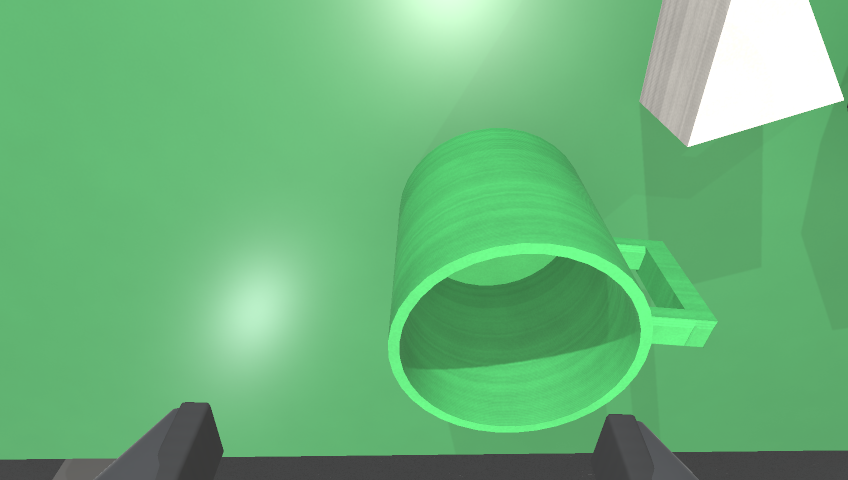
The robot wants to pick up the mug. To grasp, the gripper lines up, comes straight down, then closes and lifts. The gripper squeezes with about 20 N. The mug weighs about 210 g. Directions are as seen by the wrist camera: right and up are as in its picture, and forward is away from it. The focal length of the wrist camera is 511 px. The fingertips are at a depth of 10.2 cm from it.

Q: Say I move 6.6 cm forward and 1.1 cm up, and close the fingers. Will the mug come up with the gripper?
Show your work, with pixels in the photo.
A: Open fingertips: [297, 320] and [528, 327]
Their height above the table: 6.9 cm
Way in: clear.
The fingers overlap it by 1.3 cm from their tips.
Width at the pads: 0.4 cm
Once gripped, the pads press on it head-on.
Weight: about 210 g
Center of mass: [515, 261], 4.4 cm horizontally from the middle of where it's gripped
The pads can hold that.
Answer: Yes.

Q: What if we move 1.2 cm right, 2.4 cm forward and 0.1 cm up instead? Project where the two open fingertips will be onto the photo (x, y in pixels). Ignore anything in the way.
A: [308, 388] and [614, 397]

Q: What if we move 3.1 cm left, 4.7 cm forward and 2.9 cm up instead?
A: [176, 268] and [436, 276]

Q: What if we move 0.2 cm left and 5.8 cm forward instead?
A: [288, 359] and [530, 366]

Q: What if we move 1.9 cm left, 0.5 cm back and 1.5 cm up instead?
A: [105, 356] and [506, 368]
